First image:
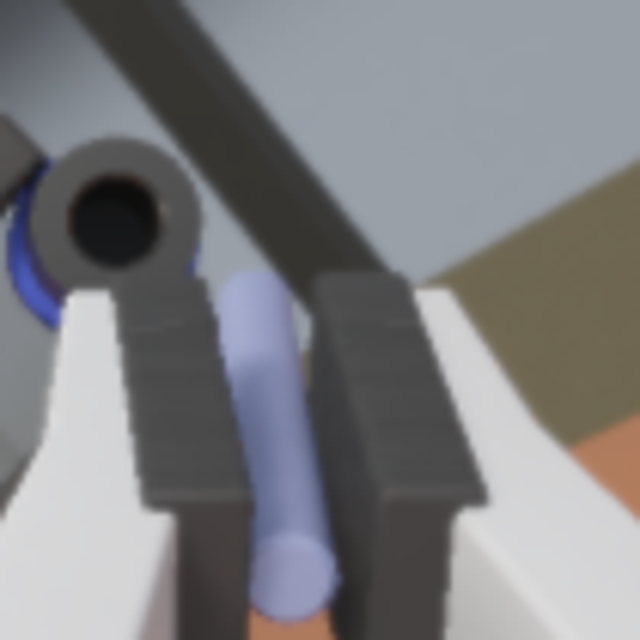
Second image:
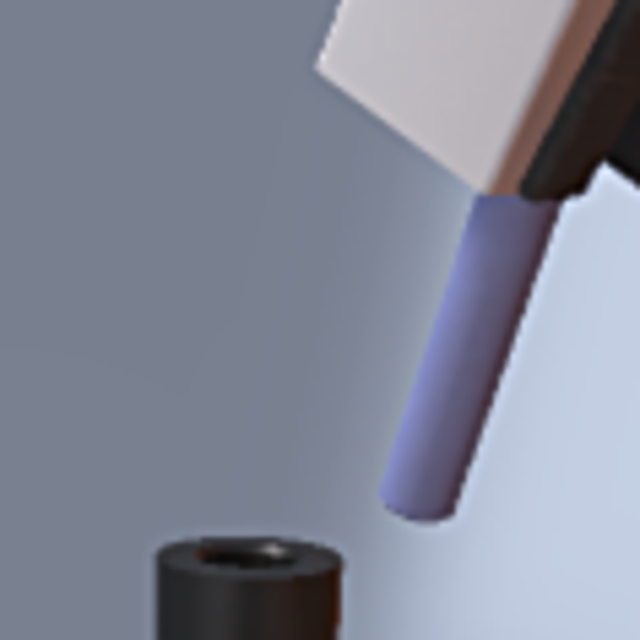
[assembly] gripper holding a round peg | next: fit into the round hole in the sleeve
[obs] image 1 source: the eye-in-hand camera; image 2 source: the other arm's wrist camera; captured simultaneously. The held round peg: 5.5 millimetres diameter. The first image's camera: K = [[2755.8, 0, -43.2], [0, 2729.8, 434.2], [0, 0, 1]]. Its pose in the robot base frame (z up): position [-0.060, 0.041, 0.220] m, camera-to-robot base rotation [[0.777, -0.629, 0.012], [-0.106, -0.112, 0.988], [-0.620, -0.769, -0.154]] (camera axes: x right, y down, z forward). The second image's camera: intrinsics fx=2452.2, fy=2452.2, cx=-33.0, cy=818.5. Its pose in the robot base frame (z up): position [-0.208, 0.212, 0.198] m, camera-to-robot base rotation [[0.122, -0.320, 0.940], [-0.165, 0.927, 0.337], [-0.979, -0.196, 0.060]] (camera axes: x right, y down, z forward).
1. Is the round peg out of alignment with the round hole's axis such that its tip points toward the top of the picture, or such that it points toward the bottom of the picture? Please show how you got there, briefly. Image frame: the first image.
Tip at x=254, y=303
50 mm back along its center line: x=283, y=542
If it were straight, that would be at x=349, y=247
The difference has a component of 293.7 px toward the bottom of the picture
At about 17.13 px/mm, that's 293.7 / 17.13 = 17.1 mm
Its tail end leans asin(17.1 / 50) = 20° that way, so its tip points toward the top of the picture
Answer: up

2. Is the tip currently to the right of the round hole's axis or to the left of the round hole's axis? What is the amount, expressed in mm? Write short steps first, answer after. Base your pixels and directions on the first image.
Tip at x=254, y=303, round hole at x=117, y=220
Gap along the axis ≈ 3.0 mm
Pushed straight in, it lands at x=250, y=306
Its miss has a component of 132.7 px right
Scale that way ≈ 13.06 px/mm
Offset = 132.7 / 13.06 = 10.2 mm
Answer: 10.2 mm right

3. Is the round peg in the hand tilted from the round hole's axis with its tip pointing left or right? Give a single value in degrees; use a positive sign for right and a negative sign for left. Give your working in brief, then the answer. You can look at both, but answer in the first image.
Tip at x=254, y=303
50 mm back along its center line: x=283, y=542
If it were straight, that would be at x=349, y=247
The difference has a component of 59.8 px left
At about 17.3 px/mm, that's 59.8 / 17.3 = 3.5 mm
Its tail end leans asin(3.5 / 50) = 4° that way, so its tip points right
Answer: +4

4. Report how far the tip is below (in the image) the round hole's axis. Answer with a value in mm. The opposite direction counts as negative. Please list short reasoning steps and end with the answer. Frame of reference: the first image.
Tip at x=254, y=303, round hole at x=117, y=220
Gap along the axis ≈ 3.0 mm
Pushed straight in, it lands at x=250, y=306
Its miss has a component of 85.3 px toward the bottom of the picture
Scale that way ≈ 12.93 px/mm
Offset = 85.3 / 12.93 = 6.6 mm
Answer: +6.6

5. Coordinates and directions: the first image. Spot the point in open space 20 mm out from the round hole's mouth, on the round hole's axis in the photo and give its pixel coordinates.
x=134, y=193

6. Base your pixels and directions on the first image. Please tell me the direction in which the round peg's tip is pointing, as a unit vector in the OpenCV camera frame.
[0.07, -0.33, 0.94]

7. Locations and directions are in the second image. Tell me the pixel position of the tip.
x=414, y=507

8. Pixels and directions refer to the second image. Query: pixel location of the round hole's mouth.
x=249, y=556

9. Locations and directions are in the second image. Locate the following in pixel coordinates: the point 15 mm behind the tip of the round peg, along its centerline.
x=480, y=314

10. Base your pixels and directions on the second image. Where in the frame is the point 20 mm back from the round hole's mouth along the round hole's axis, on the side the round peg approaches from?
x=260, y=266

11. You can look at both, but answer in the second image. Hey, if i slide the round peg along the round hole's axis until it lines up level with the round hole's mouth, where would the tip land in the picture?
x=412, y=549

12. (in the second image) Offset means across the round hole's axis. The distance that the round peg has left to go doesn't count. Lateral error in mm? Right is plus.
11.4 mm

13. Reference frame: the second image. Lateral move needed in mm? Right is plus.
-11.4 mm
